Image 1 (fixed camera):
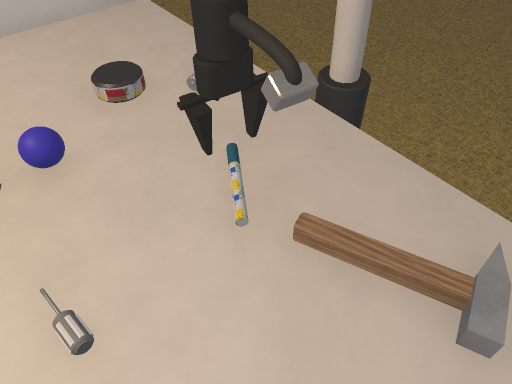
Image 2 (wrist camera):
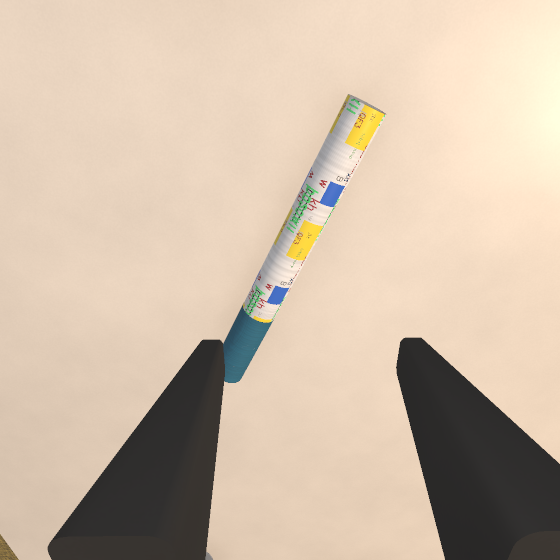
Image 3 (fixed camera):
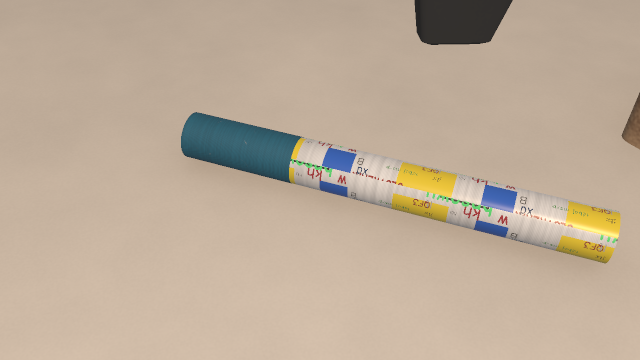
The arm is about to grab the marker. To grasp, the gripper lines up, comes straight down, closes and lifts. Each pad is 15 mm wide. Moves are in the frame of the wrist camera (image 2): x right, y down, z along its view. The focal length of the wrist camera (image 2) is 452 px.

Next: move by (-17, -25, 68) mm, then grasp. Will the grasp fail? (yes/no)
no
